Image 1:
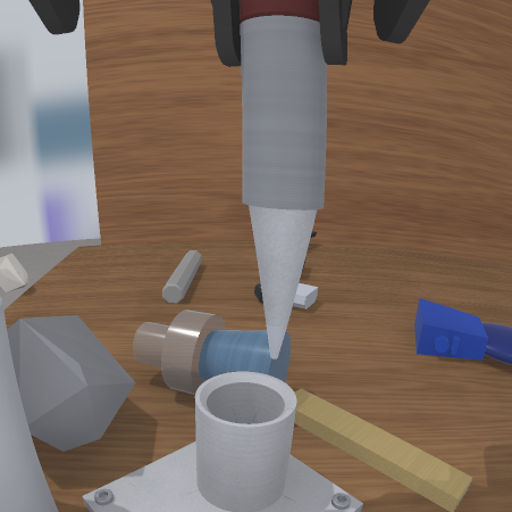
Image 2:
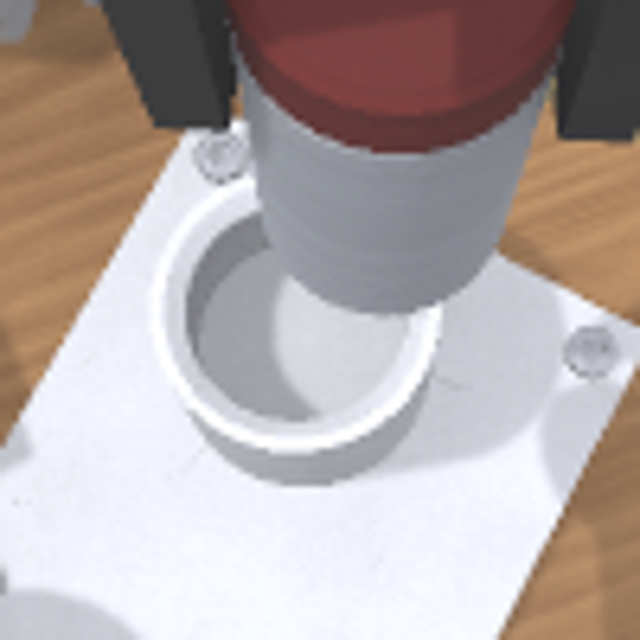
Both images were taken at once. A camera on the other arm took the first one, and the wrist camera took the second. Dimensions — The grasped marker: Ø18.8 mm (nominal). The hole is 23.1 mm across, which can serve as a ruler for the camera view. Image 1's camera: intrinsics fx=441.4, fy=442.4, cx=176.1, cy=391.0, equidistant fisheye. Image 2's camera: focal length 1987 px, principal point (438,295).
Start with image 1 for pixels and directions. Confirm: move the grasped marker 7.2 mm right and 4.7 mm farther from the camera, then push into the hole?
Not yet. That move goes the wrong way. Shift the grasped marker 7.2 mm left and 4.7 mm farther from the camera. Then guide it straight in.

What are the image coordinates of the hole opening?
(246,396)

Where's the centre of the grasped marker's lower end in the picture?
(274,357)

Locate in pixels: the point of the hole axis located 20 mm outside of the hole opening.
(248,333)

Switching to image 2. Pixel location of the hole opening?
(295,307)

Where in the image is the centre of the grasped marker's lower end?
(375,302)

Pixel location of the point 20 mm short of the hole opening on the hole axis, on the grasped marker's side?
(288,264)

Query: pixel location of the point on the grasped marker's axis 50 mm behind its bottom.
(386,156)

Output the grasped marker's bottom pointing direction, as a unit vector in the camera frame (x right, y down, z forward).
[-0.05, 0.21, 0.98]

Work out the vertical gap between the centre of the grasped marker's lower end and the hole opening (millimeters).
15.8 mm

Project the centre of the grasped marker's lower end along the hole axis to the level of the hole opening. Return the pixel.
(375,333)

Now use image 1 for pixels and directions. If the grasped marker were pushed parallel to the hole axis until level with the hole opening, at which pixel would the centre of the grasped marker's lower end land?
(270,407)

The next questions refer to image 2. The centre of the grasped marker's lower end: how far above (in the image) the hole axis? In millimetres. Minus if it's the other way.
-2.7
